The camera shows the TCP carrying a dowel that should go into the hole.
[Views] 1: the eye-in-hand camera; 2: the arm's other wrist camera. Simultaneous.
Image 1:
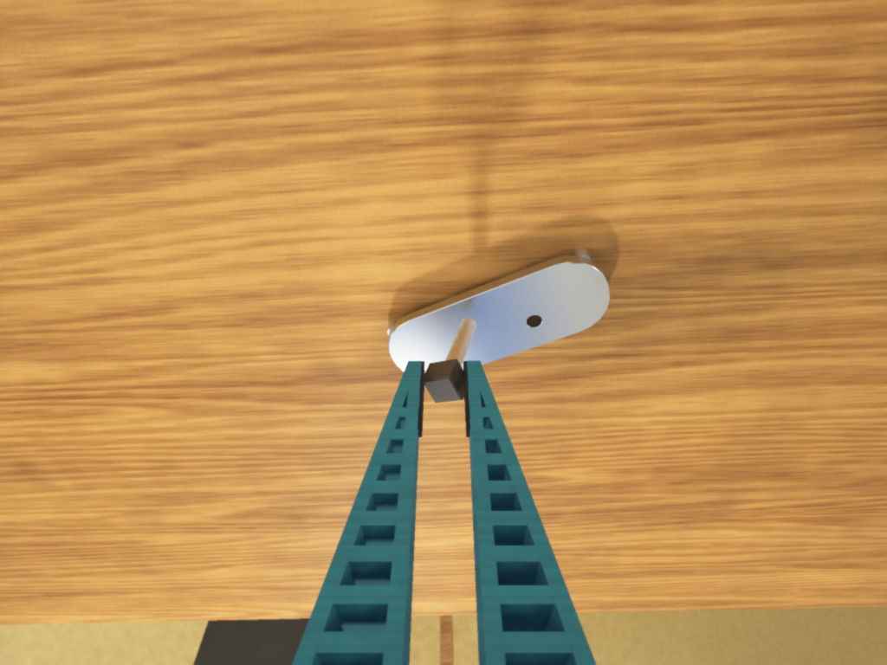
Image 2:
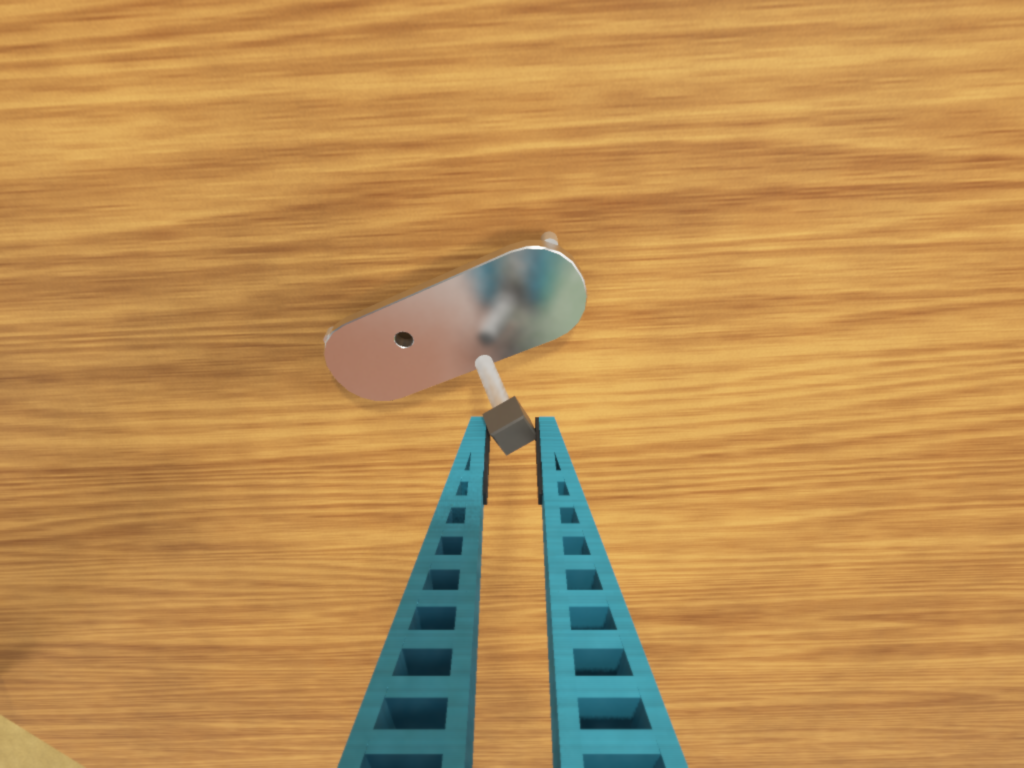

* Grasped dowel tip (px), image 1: (468, 323)
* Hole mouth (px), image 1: (534, 321)
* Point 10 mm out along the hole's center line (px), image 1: (538, 338)
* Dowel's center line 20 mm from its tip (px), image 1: (454, 360)
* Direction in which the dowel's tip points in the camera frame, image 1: [0.28, -0.62, 0.73]
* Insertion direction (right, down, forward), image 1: [0.00, -0.64, 0.77]
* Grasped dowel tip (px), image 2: (483, 362)
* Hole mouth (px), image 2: (403, 339)
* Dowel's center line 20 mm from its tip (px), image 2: (500, 402)
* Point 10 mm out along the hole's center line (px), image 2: (398, 358)
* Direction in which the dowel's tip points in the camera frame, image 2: [-0.28, -0.60, 0.75]
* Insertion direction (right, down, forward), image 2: [0.00, -0.64, 0.77]
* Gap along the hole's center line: 6.5 mm
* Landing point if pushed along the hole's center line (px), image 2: (484, 350)
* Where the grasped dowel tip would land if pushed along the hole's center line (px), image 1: (468, 313)
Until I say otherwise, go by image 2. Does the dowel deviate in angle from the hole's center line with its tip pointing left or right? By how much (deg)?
16° left
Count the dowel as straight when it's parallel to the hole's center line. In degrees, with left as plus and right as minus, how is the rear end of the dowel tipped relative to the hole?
-16°
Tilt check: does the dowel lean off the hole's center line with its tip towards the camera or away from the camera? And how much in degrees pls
4° away
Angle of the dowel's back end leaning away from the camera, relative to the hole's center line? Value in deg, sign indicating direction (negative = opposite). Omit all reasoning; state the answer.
-4
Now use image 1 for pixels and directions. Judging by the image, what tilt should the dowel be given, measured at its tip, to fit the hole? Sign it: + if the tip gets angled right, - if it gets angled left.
-16°
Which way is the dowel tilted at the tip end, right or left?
Right
